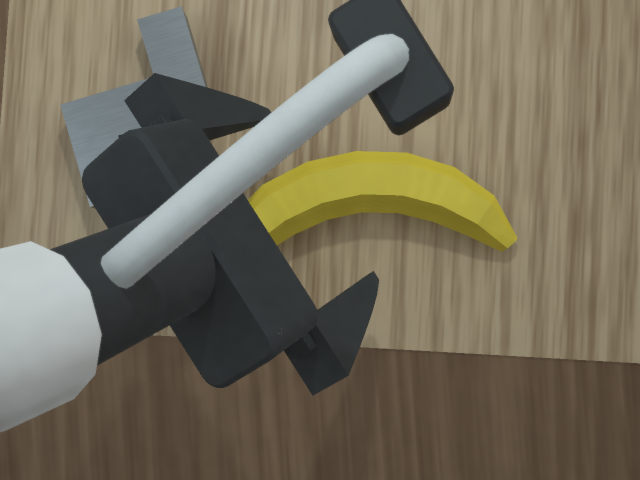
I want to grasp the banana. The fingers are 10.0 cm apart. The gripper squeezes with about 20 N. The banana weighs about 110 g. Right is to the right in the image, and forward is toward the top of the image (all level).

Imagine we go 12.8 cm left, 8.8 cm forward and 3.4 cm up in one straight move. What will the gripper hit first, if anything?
Nothing
